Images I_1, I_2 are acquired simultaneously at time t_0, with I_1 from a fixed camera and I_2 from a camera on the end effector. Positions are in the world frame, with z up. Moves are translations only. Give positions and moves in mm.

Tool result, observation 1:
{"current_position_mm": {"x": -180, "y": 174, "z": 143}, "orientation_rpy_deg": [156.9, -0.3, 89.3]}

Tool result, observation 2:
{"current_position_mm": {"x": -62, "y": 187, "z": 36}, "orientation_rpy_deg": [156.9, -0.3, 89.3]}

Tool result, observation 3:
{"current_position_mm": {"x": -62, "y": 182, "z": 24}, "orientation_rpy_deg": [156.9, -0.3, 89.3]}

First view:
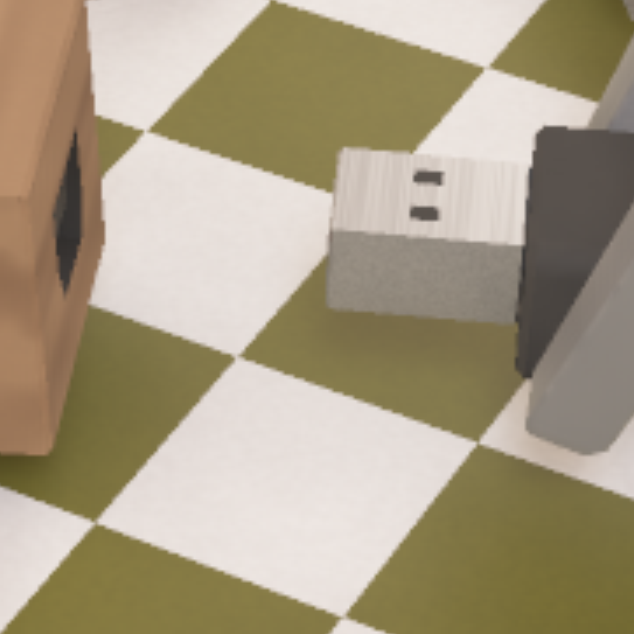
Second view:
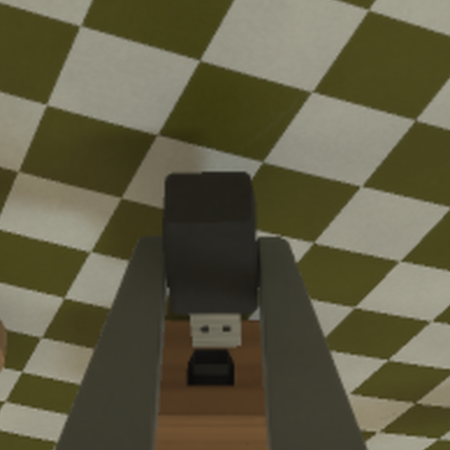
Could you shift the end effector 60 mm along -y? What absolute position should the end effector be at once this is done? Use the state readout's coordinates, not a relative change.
{"x": -62, "y": 122, "z": 24}
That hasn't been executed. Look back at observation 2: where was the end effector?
{"x": -62, "y": 187, "z": 36}
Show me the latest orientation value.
[156.9, -0.3, 89.3]
